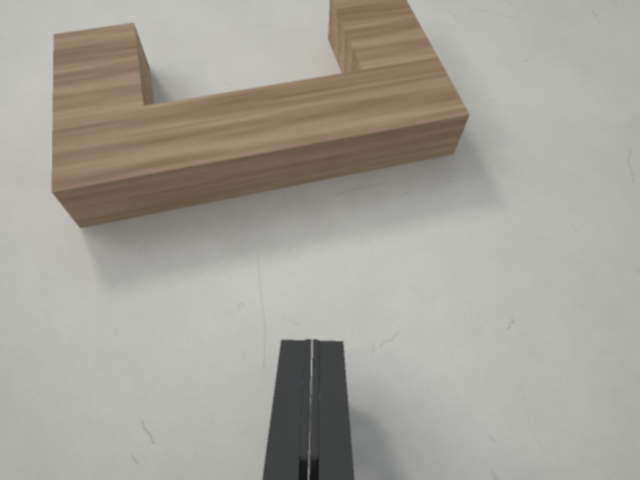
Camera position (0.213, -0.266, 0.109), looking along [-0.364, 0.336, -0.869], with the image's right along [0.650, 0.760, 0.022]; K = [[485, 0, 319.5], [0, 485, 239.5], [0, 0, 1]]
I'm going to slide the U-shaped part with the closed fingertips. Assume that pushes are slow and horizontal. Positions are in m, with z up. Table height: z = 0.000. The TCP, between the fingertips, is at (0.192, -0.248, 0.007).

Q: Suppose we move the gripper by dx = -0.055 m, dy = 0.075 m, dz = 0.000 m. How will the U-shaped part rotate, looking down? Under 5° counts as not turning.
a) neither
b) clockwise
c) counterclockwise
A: c
